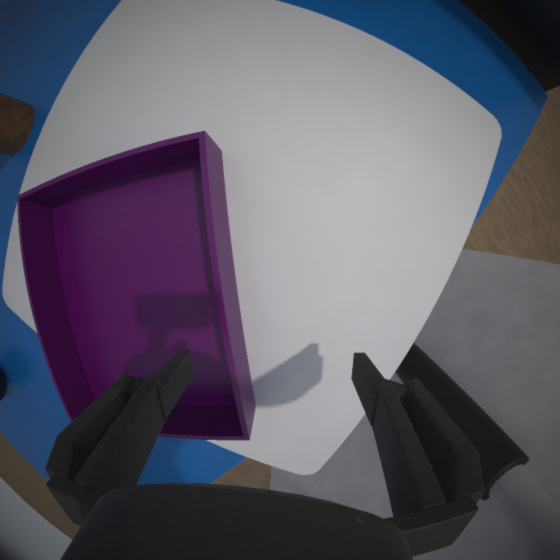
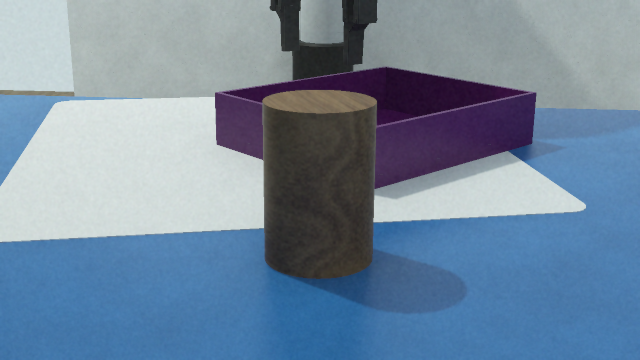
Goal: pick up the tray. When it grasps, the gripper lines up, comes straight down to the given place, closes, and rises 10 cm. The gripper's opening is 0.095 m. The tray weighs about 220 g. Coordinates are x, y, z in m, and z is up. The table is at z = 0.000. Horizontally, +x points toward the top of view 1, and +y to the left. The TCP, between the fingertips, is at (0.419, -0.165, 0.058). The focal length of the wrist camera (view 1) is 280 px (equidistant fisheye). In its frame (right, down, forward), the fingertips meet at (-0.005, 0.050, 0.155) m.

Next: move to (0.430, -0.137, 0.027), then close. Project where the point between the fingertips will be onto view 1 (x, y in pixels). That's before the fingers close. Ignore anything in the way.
(232, 330)

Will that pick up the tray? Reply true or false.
true

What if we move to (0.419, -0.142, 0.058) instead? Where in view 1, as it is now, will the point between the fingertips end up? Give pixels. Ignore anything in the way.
(232, 366)

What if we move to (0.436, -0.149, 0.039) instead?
(246, 328)

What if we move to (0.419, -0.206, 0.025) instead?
(333, 345)

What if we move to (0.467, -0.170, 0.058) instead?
(280, 286)

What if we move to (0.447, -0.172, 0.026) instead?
(283, 306)

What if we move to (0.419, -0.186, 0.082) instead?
(311, 389)

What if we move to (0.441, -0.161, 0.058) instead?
(263, 332)
